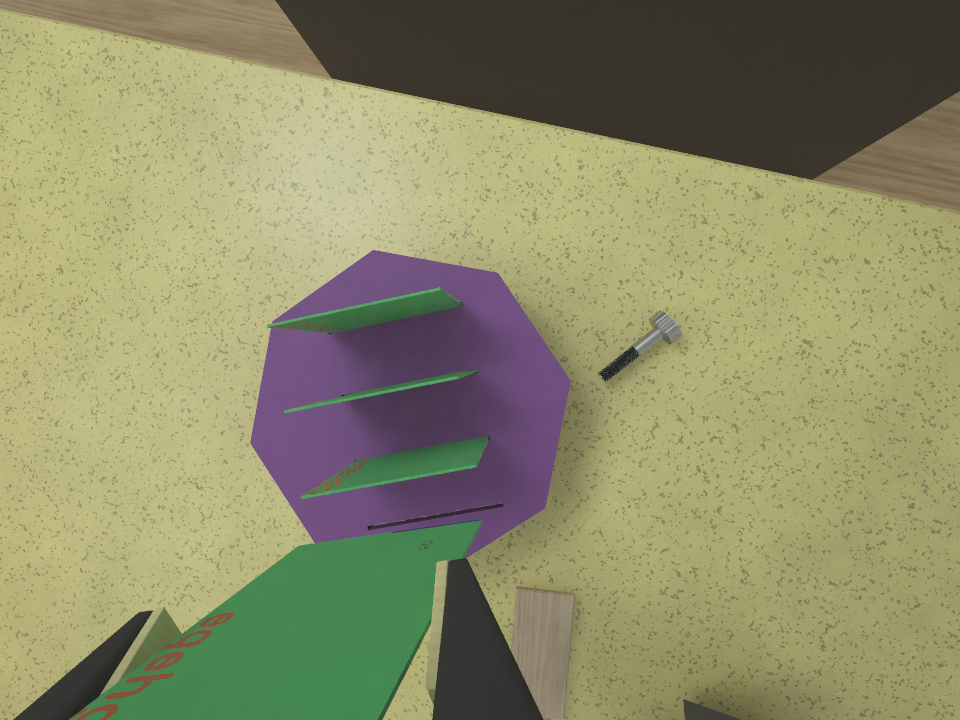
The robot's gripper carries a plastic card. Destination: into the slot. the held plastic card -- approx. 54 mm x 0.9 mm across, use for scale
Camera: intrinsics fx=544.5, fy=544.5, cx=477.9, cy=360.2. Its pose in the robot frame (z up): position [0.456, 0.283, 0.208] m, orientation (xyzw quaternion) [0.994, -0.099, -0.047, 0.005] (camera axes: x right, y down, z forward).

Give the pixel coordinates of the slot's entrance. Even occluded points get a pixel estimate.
[434, 516]
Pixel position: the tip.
[387, 534]
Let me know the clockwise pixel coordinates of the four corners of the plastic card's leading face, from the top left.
[303, 544], [476, 519], [477, 522], [304, 547]
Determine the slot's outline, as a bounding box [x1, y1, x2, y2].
[368, 502, 502, 530]
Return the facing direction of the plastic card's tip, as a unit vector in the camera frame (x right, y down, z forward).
[0.18, -0.05, 0.98]
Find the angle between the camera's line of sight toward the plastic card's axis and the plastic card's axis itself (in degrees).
28°
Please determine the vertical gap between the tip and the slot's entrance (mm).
62.8 mm
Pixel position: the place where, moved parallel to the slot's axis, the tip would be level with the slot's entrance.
[429, 480]
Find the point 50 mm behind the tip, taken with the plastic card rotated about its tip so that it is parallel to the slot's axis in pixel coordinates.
[318, 624]
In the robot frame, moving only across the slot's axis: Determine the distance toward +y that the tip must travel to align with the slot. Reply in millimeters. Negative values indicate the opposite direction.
-14.4
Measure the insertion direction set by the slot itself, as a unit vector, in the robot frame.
[0.00, 0.00, -1.00]
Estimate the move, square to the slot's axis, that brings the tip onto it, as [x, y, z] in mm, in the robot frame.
[-0.7, -14.4, 0.0]
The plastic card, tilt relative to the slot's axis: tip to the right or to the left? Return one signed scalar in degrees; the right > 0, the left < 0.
+5
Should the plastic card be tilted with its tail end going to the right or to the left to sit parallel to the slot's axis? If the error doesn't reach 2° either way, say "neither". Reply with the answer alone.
right
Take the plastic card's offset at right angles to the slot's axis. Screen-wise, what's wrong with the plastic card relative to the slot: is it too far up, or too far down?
It's too far up on the screen.
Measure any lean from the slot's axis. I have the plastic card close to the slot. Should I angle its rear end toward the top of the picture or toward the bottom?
Top
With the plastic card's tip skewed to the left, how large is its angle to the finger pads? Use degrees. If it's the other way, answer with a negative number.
-5
